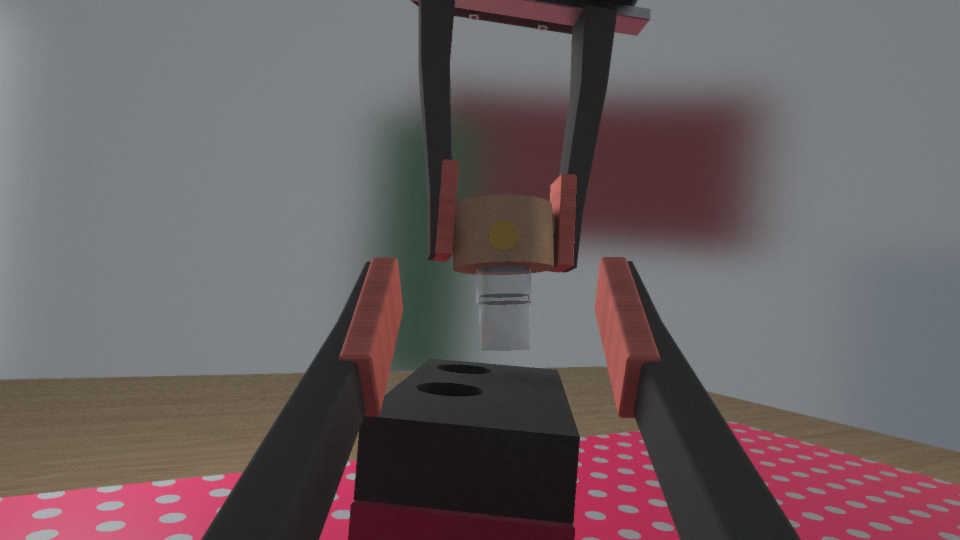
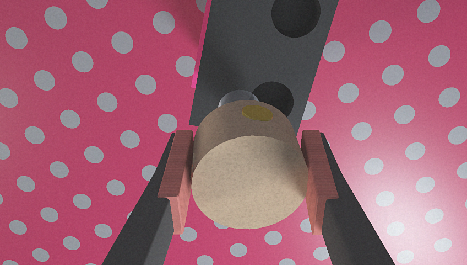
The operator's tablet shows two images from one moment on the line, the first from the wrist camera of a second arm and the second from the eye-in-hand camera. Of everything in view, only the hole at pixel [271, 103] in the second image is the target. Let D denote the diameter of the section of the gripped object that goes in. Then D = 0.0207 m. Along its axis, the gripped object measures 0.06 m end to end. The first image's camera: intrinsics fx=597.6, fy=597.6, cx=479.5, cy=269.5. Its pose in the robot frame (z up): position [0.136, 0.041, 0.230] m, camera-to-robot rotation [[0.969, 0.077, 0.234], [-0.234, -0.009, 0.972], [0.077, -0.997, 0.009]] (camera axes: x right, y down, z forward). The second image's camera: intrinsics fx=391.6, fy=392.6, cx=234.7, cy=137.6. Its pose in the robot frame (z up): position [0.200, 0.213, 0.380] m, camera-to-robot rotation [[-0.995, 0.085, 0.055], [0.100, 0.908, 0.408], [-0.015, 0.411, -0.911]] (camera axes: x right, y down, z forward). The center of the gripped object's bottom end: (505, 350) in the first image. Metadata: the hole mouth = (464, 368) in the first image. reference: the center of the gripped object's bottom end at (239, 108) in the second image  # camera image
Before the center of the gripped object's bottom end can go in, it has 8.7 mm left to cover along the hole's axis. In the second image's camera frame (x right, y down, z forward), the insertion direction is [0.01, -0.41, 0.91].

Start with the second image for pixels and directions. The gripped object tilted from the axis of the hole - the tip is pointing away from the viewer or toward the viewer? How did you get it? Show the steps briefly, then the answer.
If it were straight, the gripped object would be seen about 20° from end-on
It's seen about 28° from end-on
Its back end leans 28 - 20 = 8° away from the viewer, so its tip points toward the viewer
Answer: toward
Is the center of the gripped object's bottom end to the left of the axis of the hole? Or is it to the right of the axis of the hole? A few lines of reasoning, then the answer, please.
Tip at (239, 108), hole at (271, 103)
Gap along the axis ≈ 8.7 mm
Pushed straight in, it lands at (239, 102)
Its miss has a component of 32.0 px to the left
Scale that way ≈ 1.97 px/mm
Offset = 32.0 / 1.97 = 16.2 mm
Answer: left
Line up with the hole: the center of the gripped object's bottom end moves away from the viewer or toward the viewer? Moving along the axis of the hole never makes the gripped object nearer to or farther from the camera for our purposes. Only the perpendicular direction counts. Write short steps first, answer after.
The second image: tip at (239, 108), hole at (271, 103)
The first image: tip at (505, 350), hole at (464, 368)
Let g be the gap along the axis, d the offset away from the second image's camera, and s the offset to the right in the second image
s ≈ -16.3 mm
In the second image it looks -0.9 mm out along the axis: 0.34 g + 0.93 d + 0.11 s = -0.9
In the first image it looks 8.8 mm out along the axis: 0.99 g + 0.15 d - 0.04 s = 8.8
Solving: g = 8.6 mm, d = -2.2 mm
Answer: away
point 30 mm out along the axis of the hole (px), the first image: (469, 295)
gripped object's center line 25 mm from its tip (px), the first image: (503, 289)
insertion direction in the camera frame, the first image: [-0.08, 1.00, -0.01]
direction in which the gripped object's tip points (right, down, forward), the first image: [0.02, 0.99, -0.13]
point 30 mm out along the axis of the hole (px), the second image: (276, 125)
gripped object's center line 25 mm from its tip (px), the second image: (243, 134)
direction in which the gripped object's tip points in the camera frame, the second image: [-0.06, -0.53, 0.85]
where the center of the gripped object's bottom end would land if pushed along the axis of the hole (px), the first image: (503, 371)
